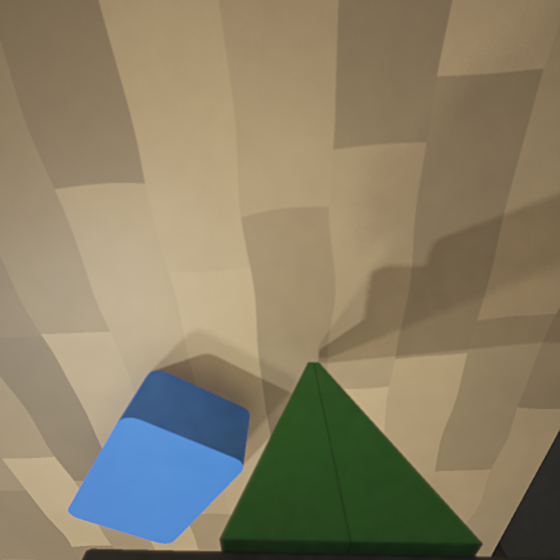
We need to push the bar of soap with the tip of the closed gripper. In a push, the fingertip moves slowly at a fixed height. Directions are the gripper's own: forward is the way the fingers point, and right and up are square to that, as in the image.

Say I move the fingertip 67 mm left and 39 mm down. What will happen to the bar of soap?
It slides, and turns counterclockwise by about 15° (seen from above).

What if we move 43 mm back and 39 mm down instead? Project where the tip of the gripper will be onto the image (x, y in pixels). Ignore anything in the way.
(319, 547)
